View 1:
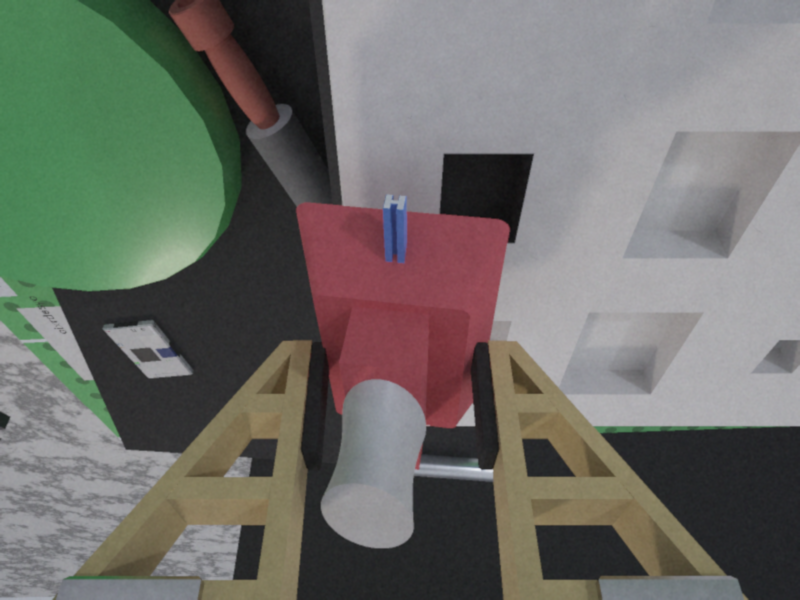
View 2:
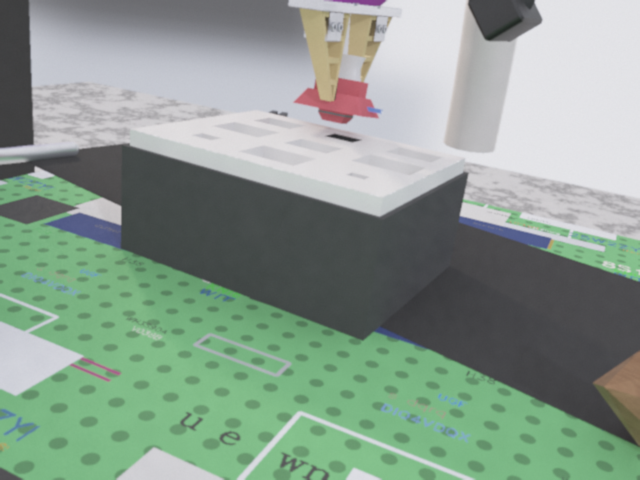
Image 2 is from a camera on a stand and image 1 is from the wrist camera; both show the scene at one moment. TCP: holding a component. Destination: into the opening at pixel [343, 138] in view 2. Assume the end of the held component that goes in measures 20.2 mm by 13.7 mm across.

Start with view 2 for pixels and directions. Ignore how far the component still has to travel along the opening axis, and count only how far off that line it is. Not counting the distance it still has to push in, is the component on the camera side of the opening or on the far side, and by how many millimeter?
On the far side, 18.2 mm.
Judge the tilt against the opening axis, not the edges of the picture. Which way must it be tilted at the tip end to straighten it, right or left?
right
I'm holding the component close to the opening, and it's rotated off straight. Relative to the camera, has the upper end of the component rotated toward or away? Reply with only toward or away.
away
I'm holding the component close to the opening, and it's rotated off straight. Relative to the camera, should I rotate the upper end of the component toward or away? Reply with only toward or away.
toward
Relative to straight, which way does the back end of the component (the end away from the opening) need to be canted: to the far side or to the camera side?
Camera side
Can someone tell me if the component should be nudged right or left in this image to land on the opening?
It should be nudged right.
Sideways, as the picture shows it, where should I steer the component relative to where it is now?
Further right
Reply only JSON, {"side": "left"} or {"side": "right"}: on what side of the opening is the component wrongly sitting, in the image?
{"side": "left"}
